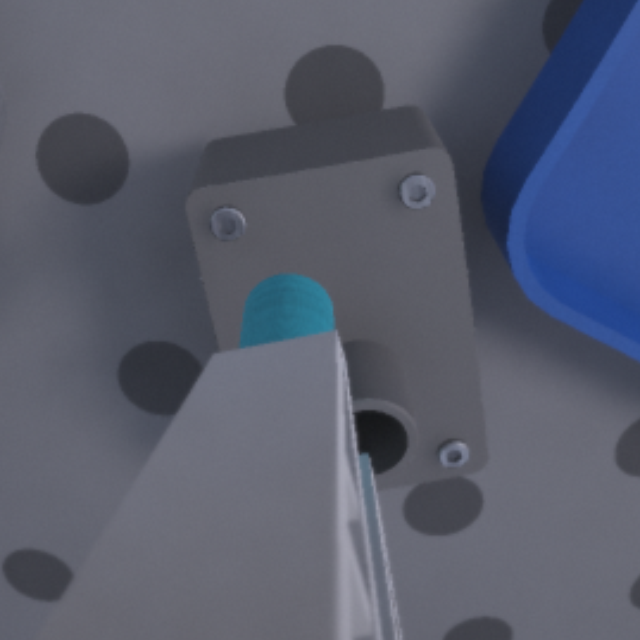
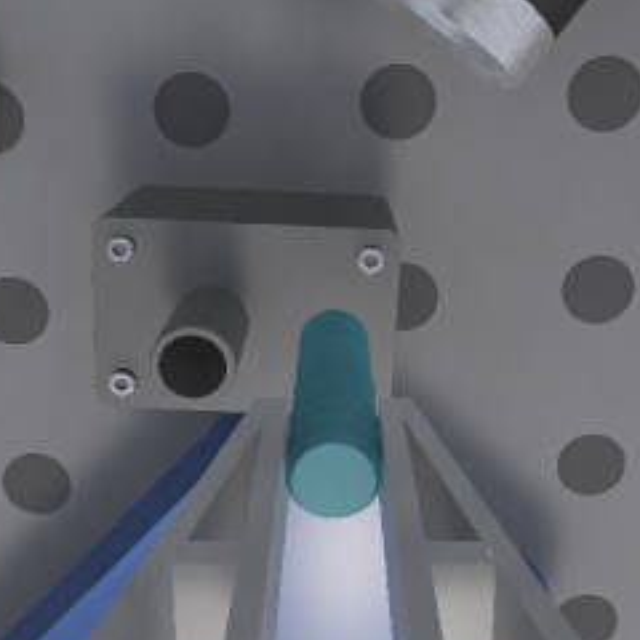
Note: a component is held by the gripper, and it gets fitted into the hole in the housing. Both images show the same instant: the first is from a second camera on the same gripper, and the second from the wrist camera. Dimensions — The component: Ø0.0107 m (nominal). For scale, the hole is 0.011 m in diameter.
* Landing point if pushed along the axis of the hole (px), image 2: (333, 336)
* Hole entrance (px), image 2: (192, 367)
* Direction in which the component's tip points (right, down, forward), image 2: [0.00, -0.19, 0.98]
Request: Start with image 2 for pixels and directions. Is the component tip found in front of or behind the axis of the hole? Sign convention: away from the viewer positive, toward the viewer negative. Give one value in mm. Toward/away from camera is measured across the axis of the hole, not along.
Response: -10
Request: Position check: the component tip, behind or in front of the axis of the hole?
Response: In front
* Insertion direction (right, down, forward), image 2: [0.00, -0.19, 0.98]
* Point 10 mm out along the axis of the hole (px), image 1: (372, 489)
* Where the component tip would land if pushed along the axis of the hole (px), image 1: (288, 306)
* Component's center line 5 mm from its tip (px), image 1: (288, 329)
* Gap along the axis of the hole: 1 mm
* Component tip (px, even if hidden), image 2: (333, 339)
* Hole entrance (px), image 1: (366, 444)
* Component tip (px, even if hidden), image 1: (288, 310)
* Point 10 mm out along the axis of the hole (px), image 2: (178, 401)
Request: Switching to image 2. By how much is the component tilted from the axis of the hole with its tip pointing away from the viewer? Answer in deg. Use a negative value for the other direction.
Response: 0
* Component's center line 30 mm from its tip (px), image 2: (333, 461)
